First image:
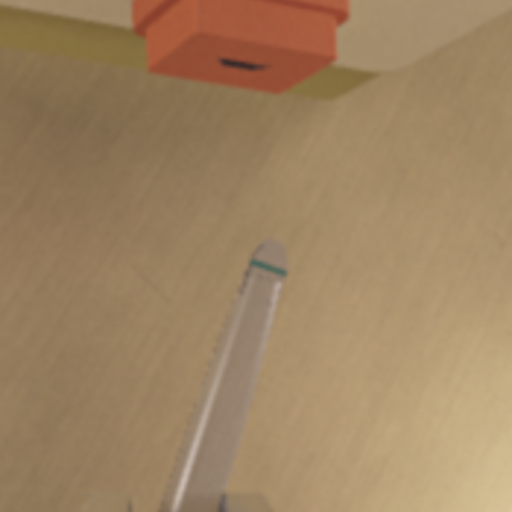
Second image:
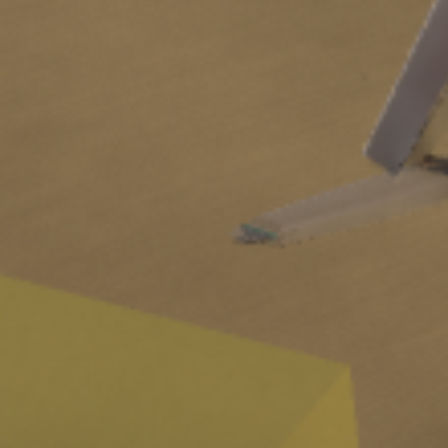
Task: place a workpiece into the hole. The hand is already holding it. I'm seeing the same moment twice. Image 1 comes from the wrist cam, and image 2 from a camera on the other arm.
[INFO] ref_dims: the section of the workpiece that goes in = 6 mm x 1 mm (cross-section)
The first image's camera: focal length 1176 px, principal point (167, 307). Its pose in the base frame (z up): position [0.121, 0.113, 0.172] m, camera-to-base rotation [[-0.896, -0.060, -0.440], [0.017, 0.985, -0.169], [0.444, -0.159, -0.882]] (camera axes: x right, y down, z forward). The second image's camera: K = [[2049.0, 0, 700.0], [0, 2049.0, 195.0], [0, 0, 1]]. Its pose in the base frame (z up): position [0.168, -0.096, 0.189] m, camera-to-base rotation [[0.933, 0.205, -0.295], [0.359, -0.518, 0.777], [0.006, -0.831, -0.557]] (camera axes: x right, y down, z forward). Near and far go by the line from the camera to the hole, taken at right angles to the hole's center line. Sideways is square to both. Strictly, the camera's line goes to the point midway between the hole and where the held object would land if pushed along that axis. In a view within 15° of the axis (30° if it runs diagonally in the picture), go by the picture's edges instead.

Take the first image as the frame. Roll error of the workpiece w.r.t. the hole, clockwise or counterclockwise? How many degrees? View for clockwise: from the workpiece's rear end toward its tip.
Hard to tell from this view: somewhere between 14.0 degrees clockwise and 15.0 degrees counterclockwise. I'd look again from closer, or from another side.
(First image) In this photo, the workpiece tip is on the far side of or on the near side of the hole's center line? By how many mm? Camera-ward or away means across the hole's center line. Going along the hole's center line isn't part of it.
near side, 3.8 mm
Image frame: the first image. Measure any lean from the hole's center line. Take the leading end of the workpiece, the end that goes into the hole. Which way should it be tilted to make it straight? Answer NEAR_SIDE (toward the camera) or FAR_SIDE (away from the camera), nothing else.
FAR_SIDE
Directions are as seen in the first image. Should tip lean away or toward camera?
away
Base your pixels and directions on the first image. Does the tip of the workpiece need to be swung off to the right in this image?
No.
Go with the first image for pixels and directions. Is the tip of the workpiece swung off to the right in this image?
Yes.
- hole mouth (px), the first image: (241, 65)
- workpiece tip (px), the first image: (274, 240)
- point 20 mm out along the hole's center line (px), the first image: (245, 205)
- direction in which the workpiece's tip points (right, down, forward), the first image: [0.30, -0.95, -0.01]
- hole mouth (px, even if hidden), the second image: (133, 400)
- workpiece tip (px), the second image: (238, 240)
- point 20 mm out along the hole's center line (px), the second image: (226, 303)
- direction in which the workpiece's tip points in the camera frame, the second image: [-0.53, 0.19, -0.83]
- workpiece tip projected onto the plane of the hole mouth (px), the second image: (117, 362)
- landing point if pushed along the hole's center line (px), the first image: (268, 53)
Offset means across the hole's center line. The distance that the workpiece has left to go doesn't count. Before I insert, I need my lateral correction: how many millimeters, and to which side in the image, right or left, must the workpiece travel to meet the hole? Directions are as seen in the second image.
4.4 mm, right
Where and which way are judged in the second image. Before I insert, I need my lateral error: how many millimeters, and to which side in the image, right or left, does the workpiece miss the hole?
4.4 mm, left
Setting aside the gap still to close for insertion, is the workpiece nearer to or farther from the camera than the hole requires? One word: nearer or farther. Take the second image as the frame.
nearer
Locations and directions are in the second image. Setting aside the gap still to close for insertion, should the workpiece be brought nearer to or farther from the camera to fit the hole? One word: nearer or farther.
farther
